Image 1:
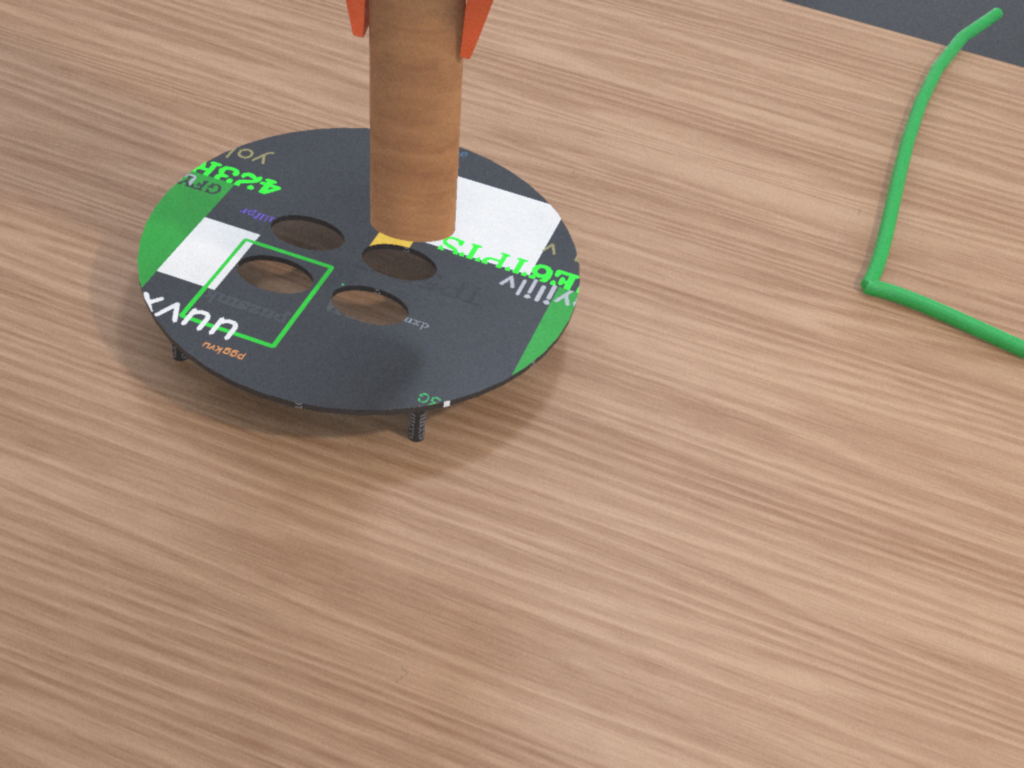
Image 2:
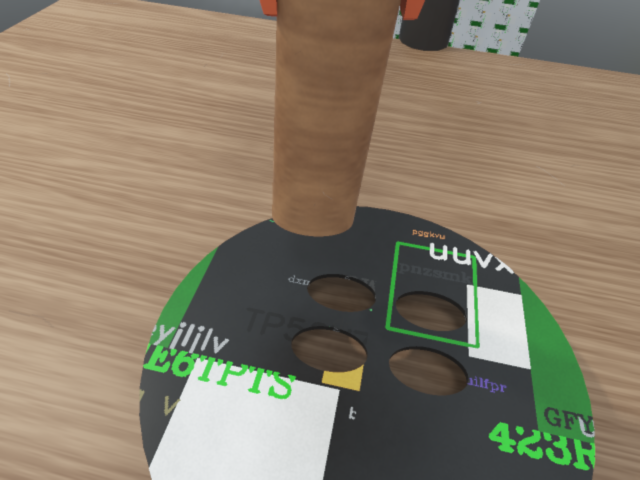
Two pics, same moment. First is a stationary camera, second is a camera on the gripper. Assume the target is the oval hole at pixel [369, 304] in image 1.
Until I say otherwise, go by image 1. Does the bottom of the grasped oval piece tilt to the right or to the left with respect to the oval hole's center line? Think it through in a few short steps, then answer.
Bottom at [412, 224]
50 mm back along its center line: [415, 75]
If it were straight, that would be at [423, 77]
The difference has a component of 7.6 px to the left
At about 3.74 px/mm, that's 7.6 / 3.74 = 2.0 mm
Its top leans asin(2.0 / 50) = 2° that way, so its bottom points to the right
Answer: right
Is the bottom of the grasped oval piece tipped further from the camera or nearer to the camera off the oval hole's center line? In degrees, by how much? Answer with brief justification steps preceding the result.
If it were straight, the grasped oval piece would be seen about 52° from end-on
It's seen about 53° from end-on
Its top leans 53 - 52 = 1° further from the camera, so its bottom points nearer to the camera
Answer: 1° nearer
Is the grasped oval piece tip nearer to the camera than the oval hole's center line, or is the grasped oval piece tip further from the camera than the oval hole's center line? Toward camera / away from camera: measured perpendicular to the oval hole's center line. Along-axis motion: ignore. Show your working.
Image 1: bottom at [412, 224], oval hole at [369, 304]
Image 2: bottom at [312, 217], oval hole at [341, 292]
Let g be the gap along the axis, d the offset away from image 1's camera, and s the offset to the right in image 1
s ≈ 11.6 mm
In image 1 it looks 24.1 mm out along the axis: 0.75 g + 0.66 d - 0.01 s = 24.1
In image 2 it looks 21.4 mm out along the axis: 0.59 g - 0.76 d - 0.25 s = 21.4
Solving: g = 35.9 mm, d = -4.1 mm
Answer: nearer
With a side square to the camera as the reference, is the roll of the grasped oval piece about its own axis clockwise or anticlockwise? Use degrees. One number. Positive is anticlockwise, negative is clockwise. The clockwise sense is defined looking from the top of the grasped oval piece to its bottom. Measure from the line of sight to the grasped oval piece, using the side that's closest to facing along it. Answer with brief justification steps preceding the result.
Across its bottom, its midline runs from [371, 218] to [454, 230]
Square to the camera, that would run from [370, 223] to [455, 225]
So it's rolled about 11° clockwise
Answer: -11
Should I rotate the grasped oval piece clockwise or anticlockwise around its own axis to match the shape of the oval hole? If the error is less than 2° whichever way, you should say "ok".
clockwise
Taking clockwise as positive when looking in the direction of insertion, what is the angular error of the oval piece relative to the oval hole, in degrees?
-11°
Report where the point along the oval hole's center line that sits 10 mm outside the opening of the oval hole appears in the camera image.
[370, 280]
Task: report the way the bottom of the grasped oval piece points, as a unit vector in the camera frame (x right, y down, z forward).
[-0.07, 0.72, 0.69]
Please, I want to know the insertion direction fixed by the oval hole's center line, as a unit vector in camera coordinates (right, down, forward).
[-0.11, 0.71, 0.70]
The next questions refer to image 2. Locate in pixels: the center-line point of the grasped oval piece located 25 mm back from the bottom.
[320, 151]
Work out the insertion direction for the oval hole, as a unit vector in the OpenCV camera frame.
[-0.05, 0.68, 0.73]
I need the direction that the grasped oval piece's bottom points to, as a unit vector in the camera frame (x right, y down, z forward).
[-0.10, 0.67, 0.73]
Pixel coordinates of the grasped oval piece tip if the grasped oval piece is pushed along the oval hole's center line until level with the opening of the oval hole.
[308, 286]
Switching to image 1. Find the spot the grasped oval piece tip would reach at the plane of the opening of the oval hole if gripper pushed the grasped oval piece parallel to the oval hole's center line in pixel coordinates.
[406, 315]
